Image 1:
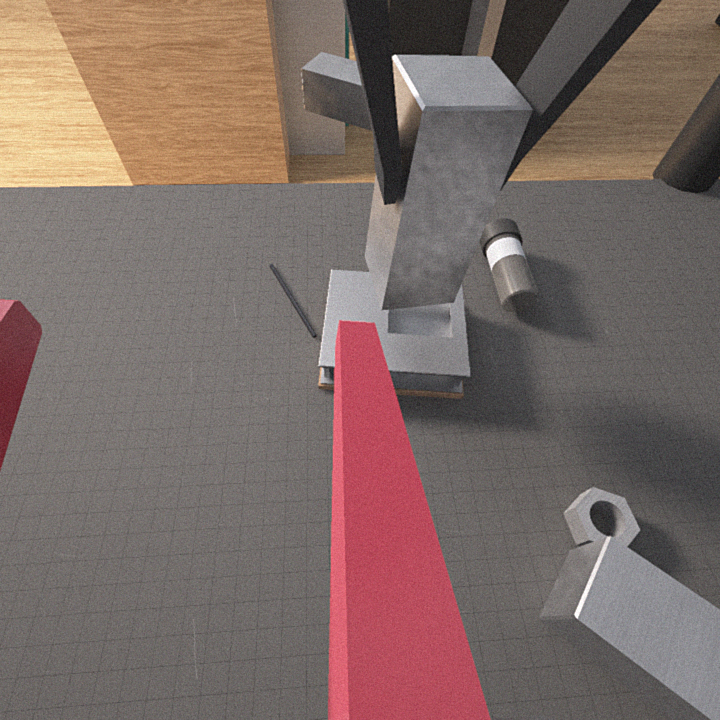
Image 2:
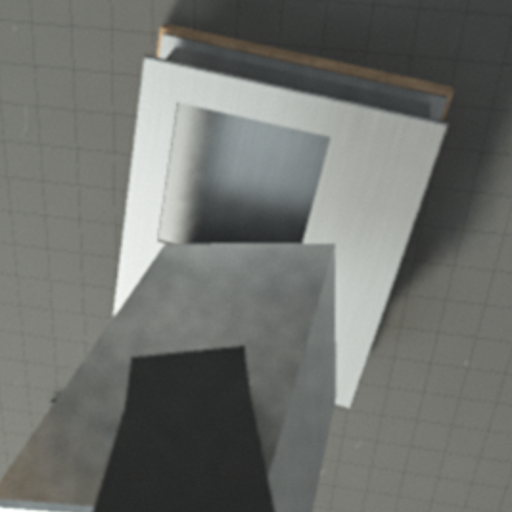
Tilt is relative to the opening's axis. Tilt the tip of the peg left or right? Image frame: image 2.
Left

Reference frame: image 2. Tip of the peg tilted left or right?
Right

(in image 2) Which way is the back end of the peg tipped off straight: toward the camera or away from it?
The back end is tipped toward the camera.

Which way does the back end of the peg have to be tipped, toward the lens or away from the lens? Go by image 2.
Away from the lens

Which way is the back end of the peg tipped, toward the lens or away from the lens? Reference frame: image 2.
Toward the lens

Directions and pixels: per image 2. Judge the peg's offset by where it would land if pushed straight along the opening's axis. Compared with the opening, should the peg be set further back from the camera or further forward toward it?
Further forward

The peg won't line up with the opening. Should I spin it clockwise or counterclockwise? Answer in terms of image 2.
Spin it 15° clockwise.

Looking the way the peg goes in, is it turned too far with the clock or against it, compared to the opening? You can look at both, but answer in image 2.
Against it

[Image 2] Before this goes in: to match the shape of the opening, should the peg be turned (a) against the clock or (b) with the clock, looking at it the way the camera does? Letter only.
b

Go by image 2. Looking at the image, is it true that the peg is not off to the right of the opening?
No

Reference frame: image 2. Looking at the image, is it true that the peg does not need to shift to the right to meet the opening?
Yes
